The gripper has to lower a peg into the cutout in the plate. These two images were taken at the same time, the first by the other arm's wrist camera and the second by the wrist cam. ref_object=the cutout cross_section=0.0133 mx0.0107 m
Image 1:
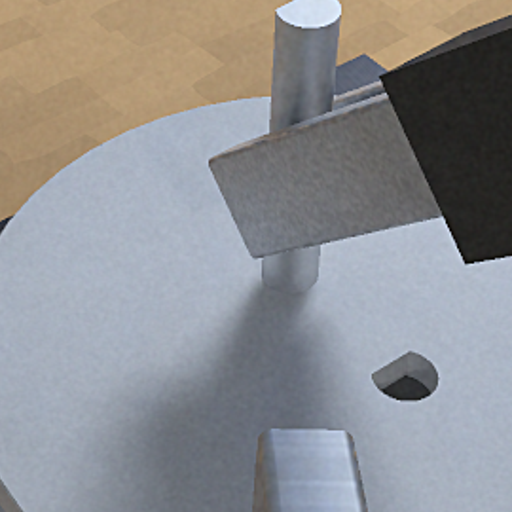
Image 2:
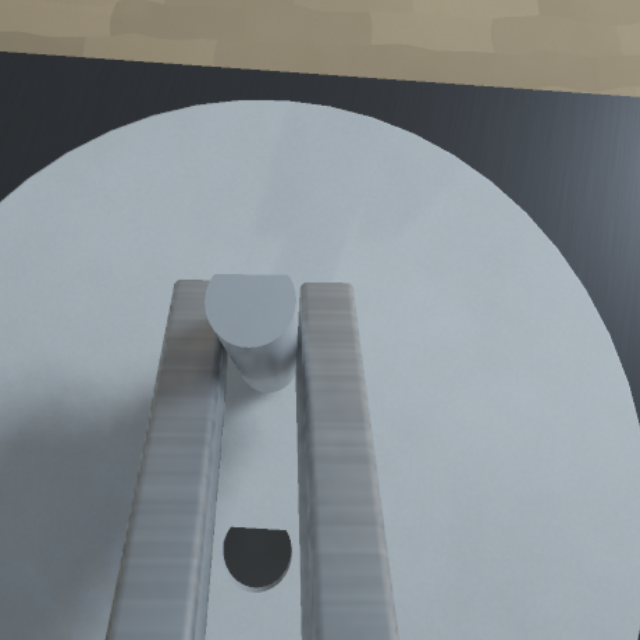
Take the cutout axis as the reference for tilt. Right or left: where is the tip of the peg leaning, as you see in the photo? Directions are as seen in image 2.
right
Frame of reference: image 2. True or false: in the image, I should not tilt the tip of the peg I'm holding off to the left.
False
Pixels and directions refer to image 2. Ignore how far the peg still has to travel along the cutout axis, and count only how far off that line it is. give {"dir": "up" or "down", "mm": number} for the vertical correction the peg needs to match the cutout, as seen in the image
{"dir": "down", "mm": 34}
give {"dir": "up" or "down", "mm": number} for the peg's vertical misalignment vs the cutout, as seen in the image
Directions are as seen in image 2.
{"dir": "up", "mm": 34}
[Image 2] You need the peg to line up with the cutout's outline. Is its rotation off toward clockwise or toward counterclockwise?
It's off toward counterclockwise.
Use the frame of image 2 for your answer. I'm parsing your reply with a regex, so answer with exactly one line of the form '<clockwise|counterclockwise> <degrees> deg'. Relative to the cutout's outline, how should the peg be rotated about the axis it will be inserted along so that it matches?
clockwise 3 deg
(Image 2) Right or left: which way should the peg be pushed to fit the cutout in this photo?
It should be pushed to the left.
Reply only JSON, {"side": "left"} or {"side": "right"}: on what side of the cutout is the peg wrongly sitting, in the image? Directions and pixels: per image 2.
{"side": "right"}
